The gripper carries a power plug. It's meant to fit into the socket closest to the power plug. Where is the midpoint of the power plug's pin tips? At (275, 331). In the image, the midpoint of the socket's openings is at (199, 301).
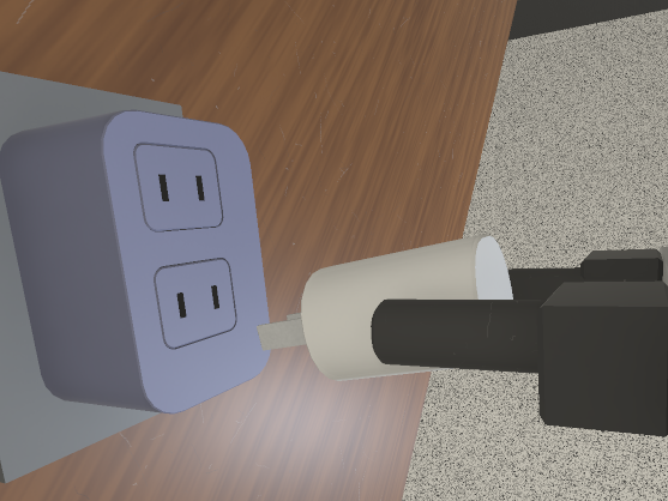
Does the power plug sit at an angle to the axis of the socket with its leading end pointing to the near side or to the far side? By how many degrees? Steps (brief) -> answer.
If it were straight, the power plug would be seen about 52° from end-on
It's seen about 52° from end-on
Its tail end leans 52 - 52 = 0°
Final answer: 0°
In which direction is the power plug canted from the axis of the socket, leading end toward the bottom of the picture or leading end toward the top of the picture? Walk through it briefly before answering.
Leading end at (275, 331)
50 mm back along its center line: (457, 302)
If it were straight, that would be at (459, 338)
The difference has a component of 35.6 px toward the top of the picture
At about 4.52 px/mm, that's 35.6 / 4.52 = 7.9 mm
Its tail end leans asin(7.9 / 50) = 9° that way, so its leading end points toward the bottom of the picture
Final answer: Down
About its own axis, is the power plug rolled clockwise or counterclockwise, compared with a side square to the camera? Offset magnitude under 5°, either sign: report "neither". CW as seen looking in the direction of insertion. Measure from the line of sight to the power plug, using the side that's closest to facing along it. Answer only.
Counterclockwise
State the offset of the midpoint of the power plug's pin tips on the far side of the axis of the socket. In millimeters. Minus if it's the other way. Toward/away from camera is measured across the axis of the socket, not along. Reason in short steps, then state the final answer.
Leading end at (275, 331), socket at (199, 301)
Gap along the axis ≈ 29.1 mm
Pushed straight in, it lands at (191, 328)
Its miss has a component of 6.7 px to the near side
Scale that way ≈ 2.74 px/mm
Offset = 6.7 / 2.74 = 2.4 mm
Final answer: -2.4
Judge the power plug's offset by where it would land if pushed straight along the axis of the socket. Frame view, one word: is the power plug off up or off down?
down
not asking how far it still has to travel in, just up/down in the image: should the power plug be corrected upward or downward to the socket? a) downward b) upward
b
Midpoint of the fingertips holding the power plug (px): (423, 309)
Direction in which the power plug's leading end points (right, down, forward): [-0.91, 0.15, 0.39]
